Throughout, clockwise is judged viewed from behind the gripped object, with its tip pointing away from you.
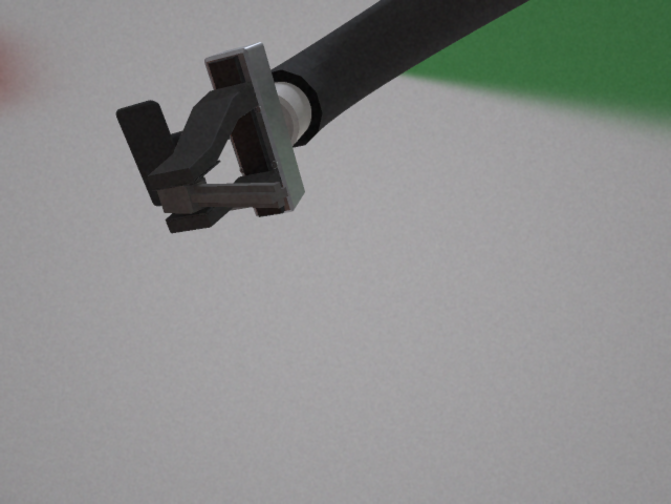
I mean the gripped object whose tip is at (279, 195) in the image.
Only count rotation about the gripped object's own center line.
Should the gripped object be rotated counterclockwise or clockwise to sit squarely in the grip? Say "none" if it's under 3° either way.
Clockwise

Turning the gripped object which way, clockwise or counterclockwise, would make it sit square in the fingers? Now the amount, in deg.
6° clockwise
